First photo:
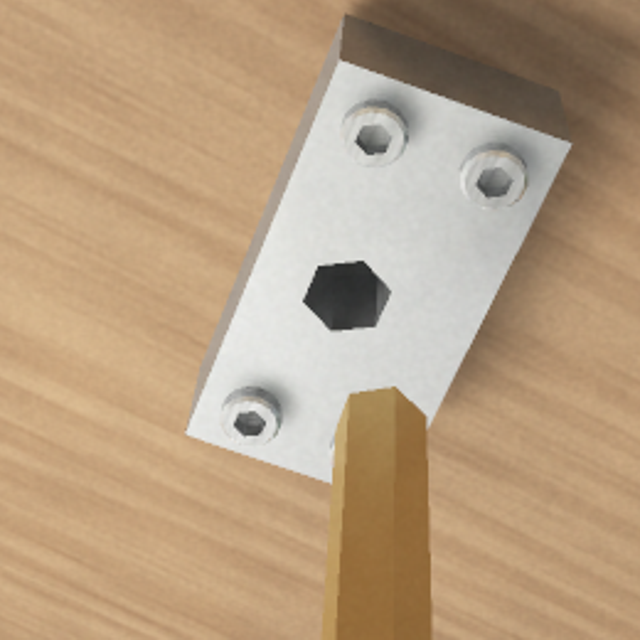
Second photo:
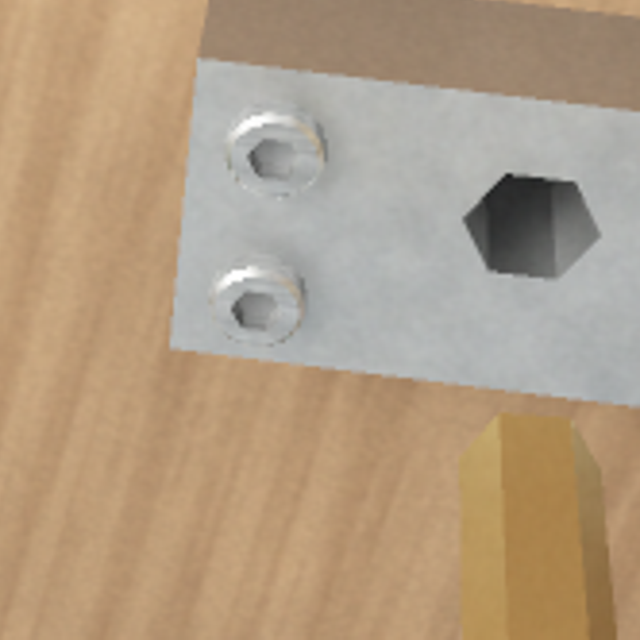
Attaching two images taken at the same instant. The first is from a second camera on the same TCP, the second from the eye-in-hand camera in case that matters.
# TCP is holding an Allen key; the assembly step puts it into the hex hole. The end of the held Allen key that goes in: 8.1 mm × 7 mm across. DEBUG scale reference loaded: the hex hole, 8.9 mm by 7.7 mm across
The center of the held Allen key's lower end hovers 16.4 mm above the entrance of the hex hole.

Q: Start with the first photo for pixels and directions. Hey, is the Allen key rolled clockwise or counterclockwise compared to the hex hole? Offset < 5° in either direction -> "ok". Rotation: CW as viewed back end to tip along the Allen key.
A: ok

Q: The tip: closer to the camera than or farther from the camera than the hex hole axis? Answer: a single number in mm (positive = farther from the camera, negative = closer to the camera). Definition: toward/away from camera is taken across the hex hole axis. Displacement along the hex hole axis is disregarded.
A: +1.5

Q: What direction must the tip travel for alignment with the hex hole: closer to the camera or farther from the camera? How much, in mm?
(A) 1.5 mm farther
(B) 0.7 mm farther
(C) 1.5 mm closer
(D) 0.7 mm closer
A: C

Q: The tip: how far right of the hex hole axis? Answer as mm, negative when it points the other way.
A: +3.6

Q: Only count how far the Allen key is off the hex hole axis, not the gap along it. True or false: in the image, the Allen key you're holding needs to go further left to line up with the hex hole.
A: True

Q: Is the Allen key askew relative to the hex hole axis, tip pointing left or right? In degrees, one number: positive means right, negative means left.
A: 0

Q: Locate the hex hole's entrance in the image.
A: (347, 296)

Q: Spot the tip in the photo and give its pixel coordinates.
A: (380, 418)

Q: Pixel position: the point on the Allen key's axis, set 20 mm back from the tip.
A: (377, 593)

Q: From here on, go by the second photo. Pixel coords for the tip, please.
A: (529, 457)

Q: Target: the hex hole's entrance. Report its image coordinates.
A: (531, 227)

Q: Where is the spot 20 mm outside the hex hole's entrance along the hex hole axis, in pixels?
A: (546, 450)

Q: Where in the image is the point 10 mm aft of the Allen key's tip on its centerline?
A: (537, 591)

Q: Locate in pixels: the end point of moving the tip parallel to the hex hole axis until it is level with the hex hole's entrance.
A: (519, 275)

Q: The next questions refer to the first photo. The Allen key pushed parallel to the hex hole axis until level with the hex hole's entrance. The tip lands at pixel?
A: (383, 311)
